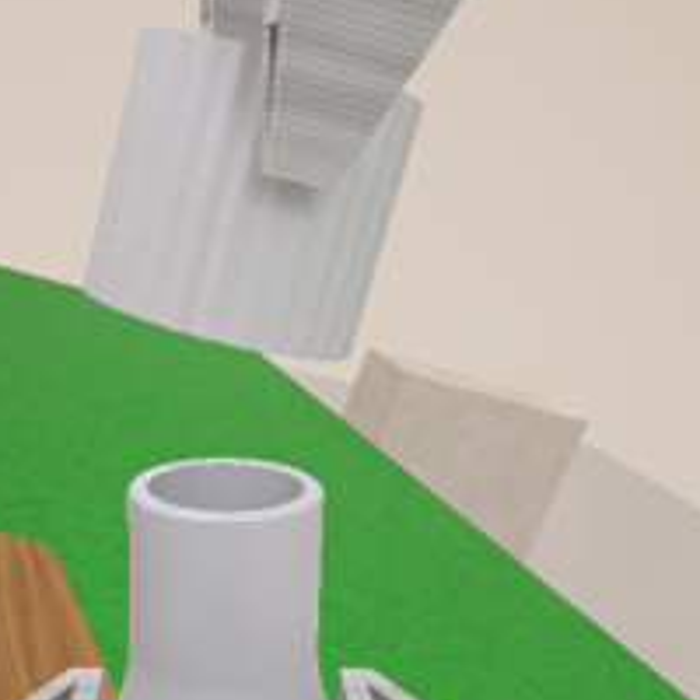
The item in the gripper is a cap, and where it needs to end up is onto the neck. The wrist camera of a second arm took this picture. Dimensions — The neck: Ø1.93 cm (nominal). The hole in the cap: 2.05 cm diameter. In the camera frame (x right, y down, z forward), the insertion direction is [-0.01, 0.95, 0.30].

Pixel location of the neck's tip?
[225, 485]

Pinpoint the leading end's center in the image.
[216, 321]

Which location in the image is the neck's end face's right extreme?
[322, 486]

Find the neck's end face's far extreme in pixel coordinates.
[225, 458]

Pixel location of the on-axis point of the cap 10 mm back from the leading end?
[246, 208]

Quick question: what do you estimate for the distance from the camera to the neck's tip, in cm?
11.4 cm

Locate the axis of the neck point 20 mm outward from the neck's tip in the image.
[228, 282]

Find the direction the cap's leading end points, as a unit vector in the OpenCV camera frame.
[-0.25, 0.93, 0.26]

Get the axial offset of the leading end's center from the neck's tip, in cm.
1.77 cm

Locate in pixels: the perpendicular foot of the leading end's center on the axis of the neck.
[228, 307]

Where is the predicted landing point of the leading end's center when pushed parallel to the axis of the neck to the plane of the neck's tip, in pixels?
[214, 511]

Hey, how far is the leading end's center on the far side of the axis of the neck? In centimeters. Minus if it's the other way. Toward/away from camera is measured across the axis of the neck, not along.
-0.76

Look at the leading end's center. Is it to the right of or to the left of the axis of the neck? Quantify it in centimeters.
Left, 0.10 cm

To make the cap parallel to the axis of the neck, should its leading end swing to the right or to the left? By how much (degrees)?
Right, 14°

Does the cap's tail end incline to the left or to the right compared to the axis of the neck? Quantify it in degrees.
Right, 14°

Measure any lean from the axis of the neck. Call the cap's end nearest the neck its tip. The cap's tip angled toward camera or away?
toward

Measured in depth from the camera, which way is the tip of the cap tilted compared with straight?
Toward the camera
